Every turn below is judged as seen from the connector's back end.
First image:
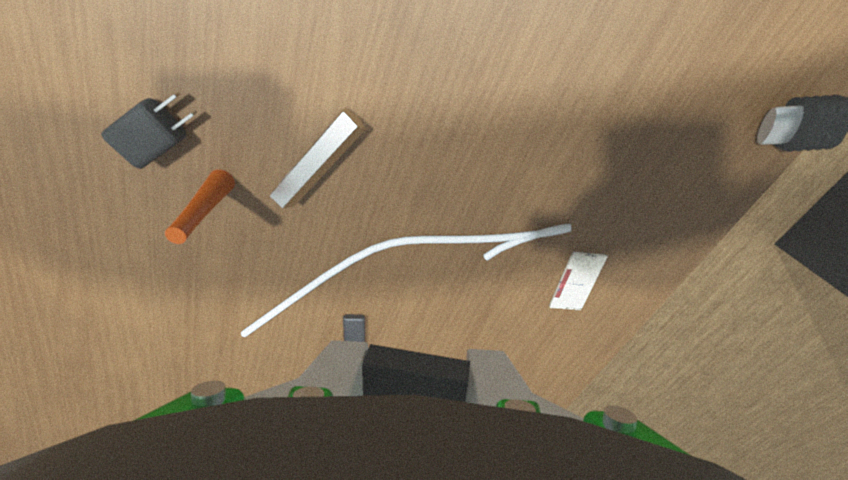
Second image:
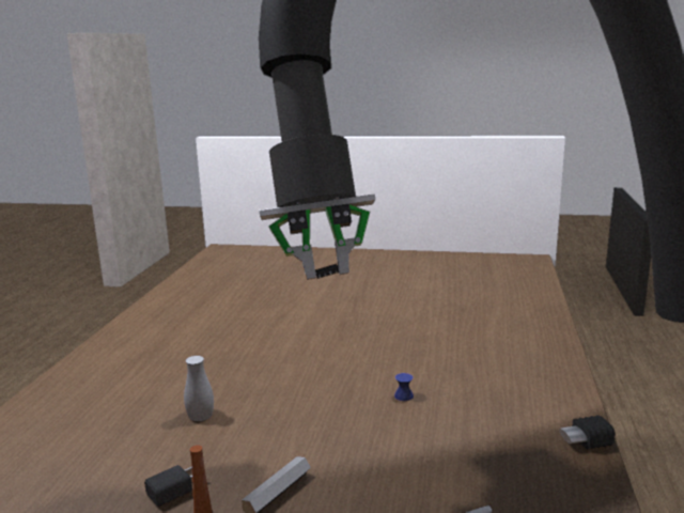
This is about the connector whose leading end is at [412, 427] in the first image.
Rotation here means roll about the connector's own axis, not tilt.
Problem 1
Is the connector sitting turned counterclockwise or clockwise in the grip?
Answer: Clockwise
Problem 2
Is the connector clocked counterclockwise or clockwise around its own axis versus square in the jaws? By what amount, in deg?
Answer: 8 deg clockwise
